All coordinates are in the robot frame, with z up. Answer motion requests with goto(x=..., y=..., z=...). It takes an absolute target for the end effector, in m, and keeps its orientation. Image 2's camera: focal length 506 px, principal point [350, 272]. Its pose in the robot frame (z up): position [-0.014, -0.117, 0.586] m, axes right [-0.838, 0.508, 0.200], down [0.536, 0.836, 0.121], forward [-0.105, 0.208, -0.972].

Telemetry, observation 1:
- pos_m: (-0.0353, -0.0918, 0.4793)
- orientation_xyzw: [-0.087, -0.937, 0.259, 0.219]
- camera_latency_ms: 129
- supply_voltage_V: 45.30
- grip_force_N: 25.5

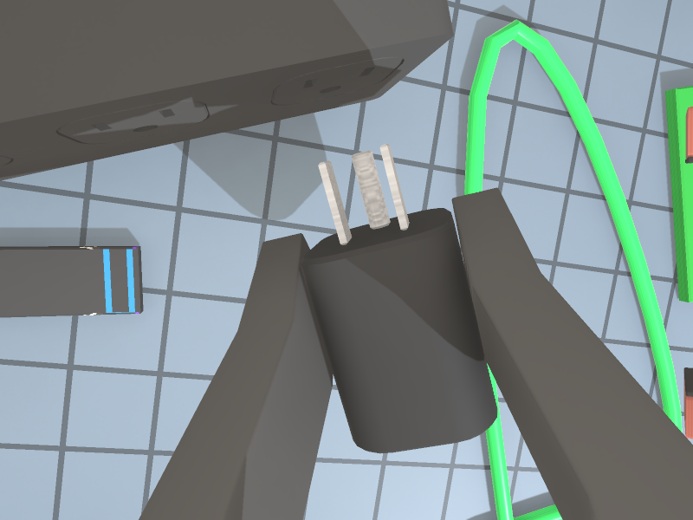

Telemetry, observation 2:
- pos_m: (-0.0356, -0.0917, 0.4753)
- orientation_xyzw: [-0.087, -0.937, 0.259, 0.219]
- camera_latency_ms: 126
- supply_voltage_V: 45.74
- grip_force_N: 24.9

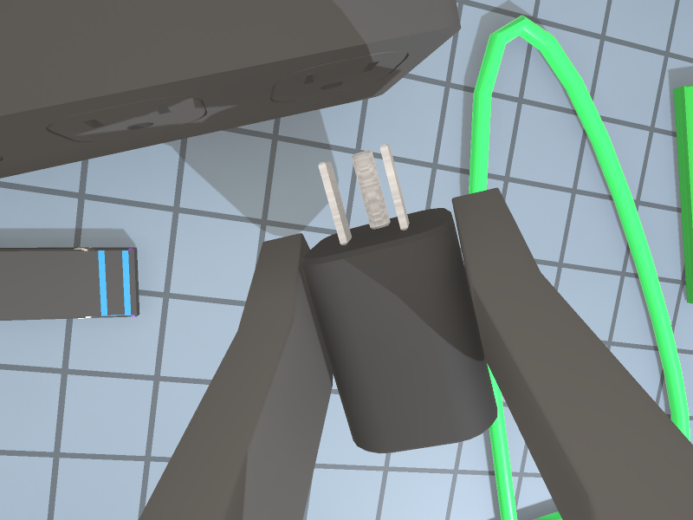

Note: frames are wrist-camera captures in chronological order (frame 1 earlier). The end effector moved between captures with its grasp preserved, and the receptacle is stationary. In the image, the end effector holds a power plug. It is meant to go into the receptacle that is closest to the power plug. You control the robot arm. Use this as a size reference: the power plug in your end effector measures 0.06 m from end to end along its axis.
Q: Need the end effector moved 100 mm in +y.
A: goto(x=-0.0356, y=0.0083, z=0.4753)
